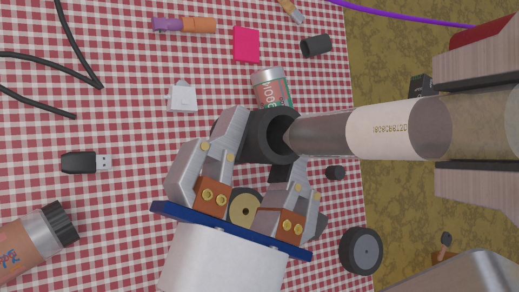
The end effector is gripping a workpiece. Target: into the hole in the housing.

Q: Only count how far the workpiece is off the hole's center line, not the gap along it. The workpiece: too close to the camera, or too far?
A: Too close

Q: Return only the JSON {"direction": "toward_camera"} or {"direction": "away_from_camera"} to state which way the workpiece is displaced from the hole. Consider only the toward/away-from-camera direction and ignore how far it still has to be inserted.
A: {"direction": "toward_camera"}

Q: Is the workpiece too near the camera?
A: Yes

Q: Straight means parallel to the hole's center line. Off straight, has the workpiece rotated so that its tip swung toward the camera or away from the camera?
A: Away from the camera

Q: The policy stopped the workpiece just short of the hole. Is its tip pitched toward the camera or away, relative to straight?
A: Its tip is pitched away from the camera.

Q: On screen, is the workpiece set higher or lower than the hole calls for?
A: lower

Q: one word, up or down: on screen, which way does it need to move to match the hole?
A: up
